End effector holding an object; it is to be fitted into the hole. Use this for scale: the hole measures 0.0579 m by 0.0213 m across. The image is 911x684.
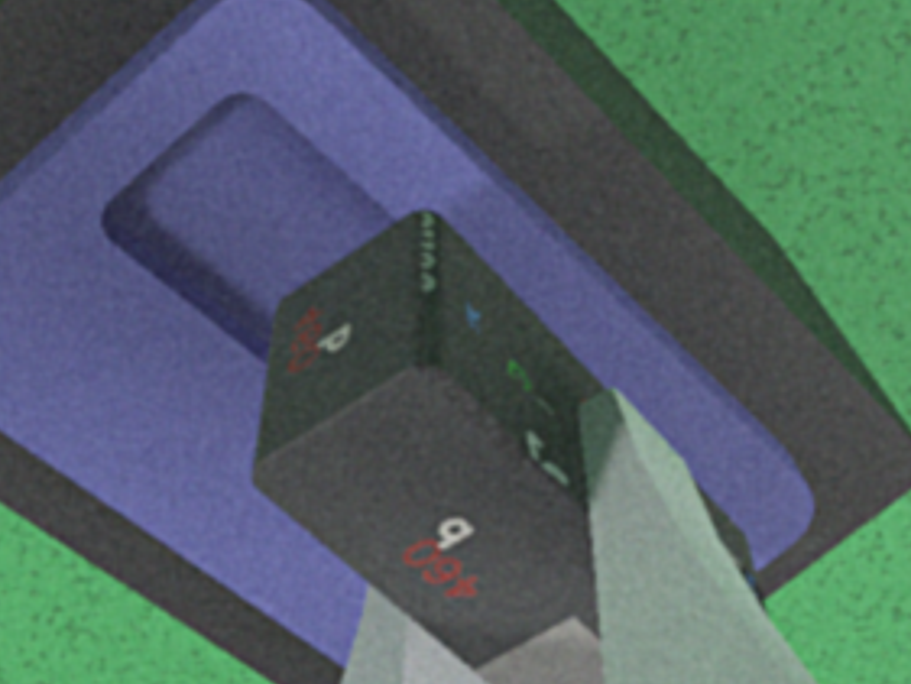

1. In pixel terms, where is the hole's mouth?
(368, 325)
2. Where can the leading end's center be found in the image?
(526, 432)
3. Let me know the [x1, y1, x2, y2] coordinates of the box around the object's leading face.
[264, 198, 755, 623]
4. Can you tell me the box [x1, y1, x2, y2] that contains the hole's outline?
[85, 79, 612, 528]
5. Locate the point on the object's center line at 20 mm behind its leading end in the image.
(540, 589)
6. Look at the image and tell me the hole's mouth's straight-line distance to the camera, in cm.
15.0 cm
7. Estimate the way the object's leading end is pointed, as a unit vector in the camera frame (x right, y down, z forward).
[-0.04, -0.52, 0.86]
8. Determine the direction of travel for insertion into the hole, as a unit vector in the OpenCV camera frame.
[-0.17, -0.43, 0.89]
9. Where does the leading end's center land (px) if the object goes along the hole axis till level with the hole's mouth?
(502, 357)
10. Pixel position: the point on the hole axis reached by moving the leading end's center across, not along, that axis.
(381, 400)
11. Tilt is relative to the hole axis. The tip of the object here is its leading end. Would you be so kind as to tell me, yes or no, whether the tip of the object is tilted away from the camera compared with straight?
No
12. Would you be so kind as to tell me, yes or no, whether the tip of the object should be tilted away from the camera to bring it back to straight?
Yes
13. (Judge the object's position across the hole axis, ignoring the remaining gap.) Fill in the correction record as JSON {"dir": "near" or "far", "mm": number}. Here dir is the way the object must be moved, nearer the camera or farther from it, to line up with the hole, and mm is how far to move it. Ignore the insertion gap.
{"dir": "near", "mm": 8.2}
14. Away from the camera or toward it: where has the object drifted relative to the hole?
Away from it
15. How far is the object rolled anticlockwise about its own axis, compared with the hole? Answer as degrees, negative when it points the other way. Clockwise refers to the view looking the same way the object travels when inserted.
-3.0
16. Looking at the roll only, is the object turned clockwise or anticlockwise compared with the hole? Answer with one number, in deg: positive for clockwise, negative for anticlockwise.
3.0
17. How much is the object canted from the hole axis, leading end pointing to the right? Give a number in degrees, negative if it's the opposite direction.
8.2
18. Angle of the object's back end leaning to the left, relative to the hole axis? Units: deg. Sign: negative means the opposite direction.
8.2
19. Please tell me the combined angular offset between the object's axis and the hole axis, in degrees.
9.0°
